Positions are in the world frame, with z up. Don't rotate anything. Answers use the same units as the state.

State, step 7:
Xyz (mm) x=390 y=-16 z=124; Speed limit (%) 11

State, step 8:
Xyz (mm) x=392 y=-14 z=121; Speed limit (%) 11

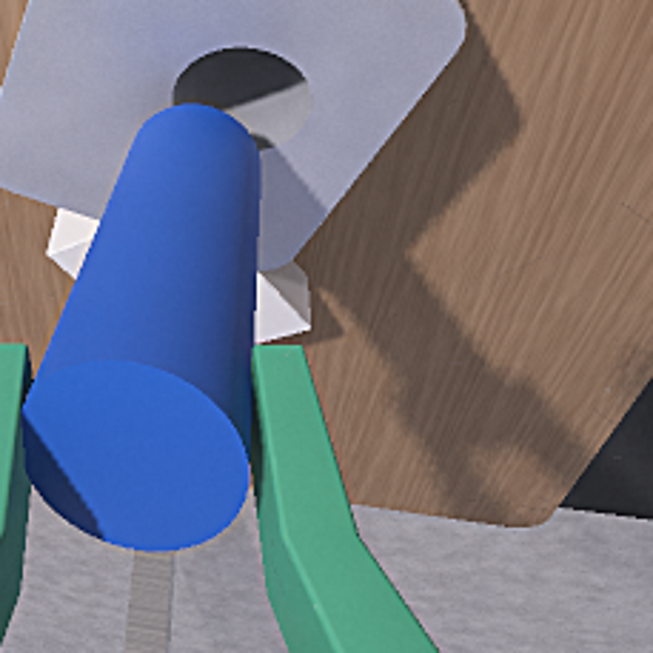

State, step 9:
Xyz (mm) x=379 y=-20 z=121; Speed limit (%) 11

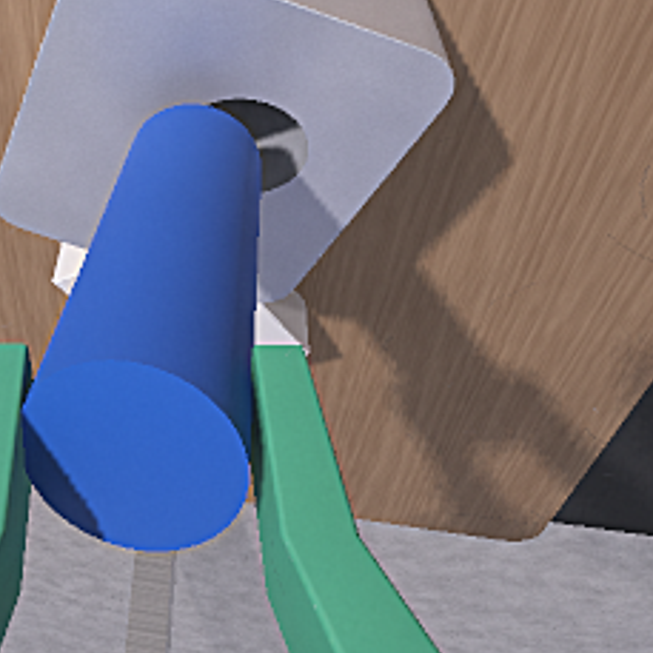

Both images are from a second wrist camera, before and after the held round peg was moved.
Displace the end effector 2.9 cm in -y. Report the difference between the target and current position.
x=0 y=-29 z=0
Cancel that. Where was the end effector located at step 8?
x=392 y=-14 z=121
